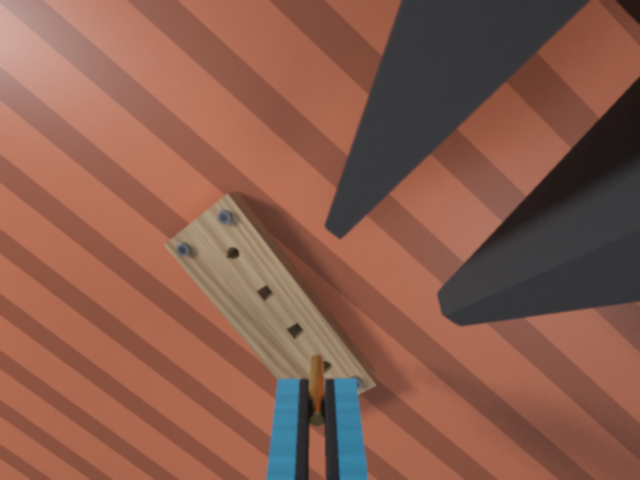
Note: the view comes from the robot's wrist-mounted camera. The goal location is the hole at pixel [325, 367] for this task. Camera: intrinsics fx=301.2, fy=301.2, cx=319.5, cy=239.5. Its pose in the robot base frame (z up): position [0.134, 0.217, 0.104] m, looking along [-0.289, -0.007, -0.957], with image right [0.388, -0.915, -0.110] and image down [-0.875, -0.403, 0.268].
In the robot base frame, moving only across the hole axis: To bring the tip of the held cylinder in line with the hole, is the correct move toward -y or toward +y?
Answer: -y
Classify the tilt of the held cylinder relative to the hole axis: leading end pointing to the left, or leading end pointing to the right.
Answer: Left
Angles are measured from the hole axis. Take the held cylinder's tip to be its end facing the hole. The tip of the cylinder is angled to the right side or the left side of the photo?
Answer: It is angled to the left side.
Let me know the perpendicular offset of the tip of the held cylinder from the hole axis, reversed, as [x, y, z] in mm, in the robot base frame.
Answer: [-9.8, -6.2, 0.0]
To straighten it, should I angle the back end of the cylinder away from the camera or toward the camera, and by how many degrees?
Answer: Away from the camera, 6.9 degrees
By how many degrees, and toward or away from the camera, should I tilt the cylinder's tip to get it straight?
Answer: 6.9 degrees, toward the camera.
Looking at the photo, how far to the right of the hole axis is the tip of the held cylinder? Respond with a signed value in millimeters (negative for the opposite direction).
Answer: -3.4
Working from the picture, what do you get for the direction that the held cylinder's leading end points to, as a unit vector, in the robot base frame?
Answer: [-0.14, 0.07, -0.99]
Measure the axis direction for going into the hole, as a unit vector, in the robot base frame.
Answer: [0.00, 0.00, -1.00]
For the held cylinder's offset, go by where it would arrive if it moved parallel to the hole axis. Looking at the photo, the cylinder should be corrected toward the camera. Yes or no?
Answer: No
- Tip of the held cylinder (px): (316, 359)
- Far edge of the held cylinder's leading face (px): (316, 365)
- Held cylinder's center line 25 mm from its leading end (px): (317, 415)
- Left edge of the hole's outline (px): (317, 366)
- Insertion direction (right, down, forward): [0.11, -0.27, 0.96]
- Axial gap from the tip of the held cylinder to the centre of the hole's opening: 10.7 mm
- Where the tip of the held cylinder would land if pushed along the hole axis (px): (320, 340)
